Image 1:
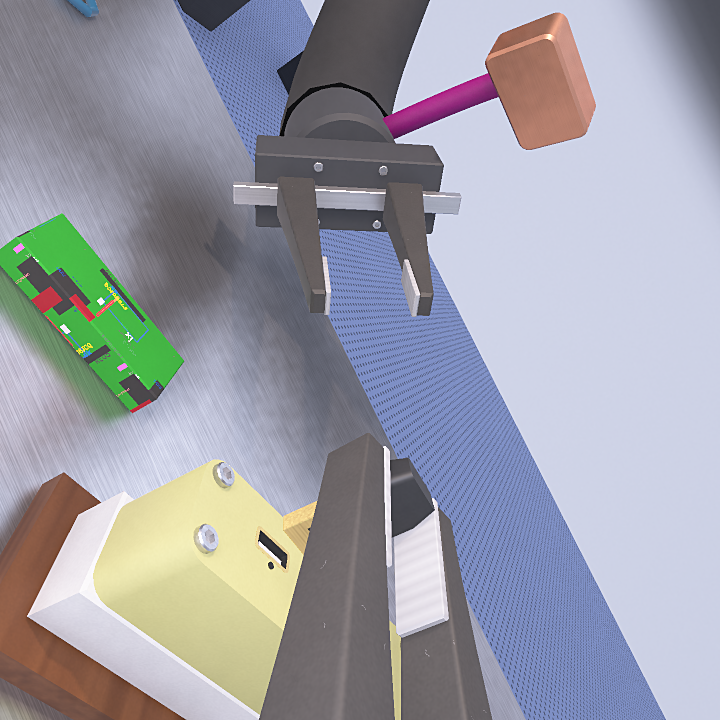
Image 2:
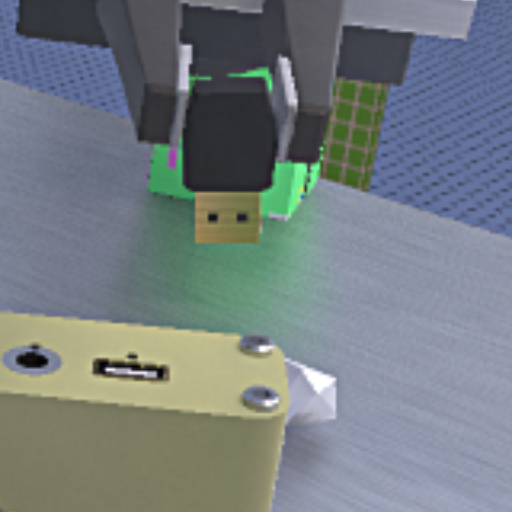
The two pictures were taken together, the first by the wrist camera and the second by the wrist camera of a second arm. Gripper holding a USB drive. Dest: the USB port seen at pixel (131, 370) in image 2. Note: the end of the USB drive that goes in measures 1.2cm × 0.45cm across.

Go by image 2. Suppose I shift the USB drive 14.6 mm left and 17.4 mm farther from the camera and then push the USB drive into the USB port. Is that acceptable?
Not yet. That move goes the wrong way. Tilt the USB drive's tail end 6° right and 8° farther from the camera, pivoting on its tip. Shift the USB drive 14.6 mm left and 17.4 mm closer to the camera. Then slide it straight in.
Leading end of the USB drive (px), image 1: (296, 539)
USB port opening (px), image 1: (272, 549)
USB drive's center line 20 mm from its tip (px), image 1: (376, 504)
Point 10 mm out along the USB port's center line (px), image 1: (303, 536)
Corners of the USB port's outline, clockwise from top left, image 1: (260, 529), (287, 555), (285, 569), (257, 543)
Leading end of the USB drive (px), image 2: (226, 237)
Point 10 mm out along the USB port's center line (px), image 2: (136, 322)
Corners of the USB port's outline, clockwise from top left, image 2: (99, 361), (164, 367), (163, 380), (97, 373)
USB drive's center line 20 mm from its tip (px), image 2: (228, 141)
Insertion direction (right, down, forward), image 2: [-0.05, 0.87, 0.50]
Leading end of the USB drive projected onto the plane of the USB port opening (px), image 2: (212, 337)
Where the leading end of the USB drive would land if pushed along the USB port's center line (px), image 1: (223, 571)
